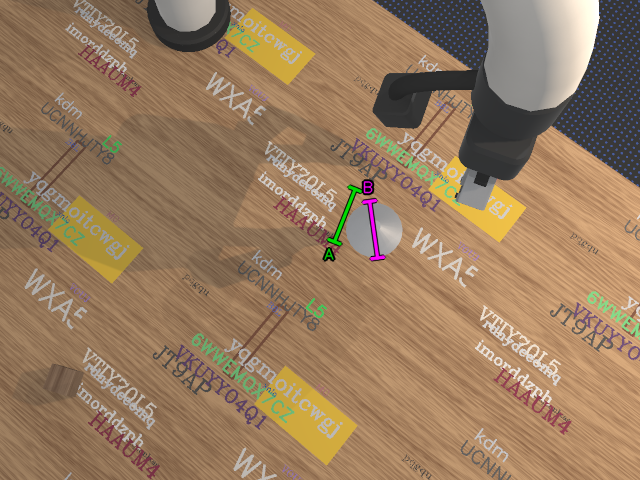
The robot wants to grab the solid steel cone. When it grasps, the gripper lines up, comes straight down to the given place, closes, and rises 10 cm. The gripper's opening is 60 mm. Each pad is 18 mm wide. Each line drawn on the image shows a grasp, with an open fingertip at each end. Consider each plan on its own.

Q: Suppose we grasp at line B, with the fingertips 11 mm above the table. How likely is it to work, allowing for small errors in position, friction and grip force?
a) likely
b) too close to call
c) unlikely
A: c

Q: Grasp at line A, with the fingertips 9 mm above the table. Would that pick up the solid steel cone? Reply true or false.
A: false
